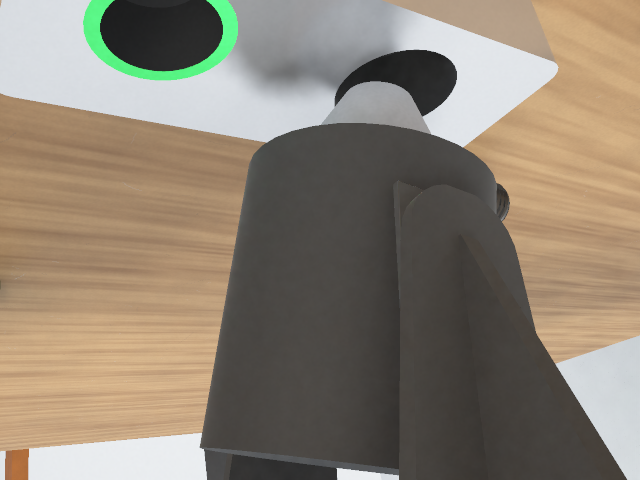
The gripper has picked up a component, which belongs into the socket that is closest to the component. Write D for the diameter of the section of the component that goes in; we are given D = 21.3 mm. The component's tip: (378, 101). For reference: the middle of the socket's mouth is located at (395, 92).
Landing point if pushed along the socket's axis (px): (374, 88)
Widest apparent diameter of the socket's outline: 127 px
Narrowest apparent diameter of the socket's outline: 71 px
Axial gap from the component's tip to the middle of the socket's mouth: 3.2 mm
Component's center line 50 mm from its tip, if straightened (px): (445, 361)
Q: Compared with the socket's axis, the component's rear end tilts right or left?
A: Left
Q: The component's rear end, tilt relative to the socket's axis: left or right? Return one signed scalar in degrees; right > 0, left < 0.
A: -17
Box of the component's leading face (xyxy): [344, 81, 413, 120]
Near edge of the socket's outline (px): (386, 54)
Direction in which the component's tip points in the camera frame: [0.12, -0.93, 0.35]
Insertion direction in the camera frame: [-0.18, -0.90, 0.39]
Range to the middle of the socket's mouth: 12.7 cm
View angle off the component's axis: 57 degrees
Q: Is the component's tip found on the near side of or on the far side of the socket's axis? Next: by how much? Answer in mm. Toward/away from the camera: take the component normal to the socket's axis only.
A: Near side, 3.4 mm
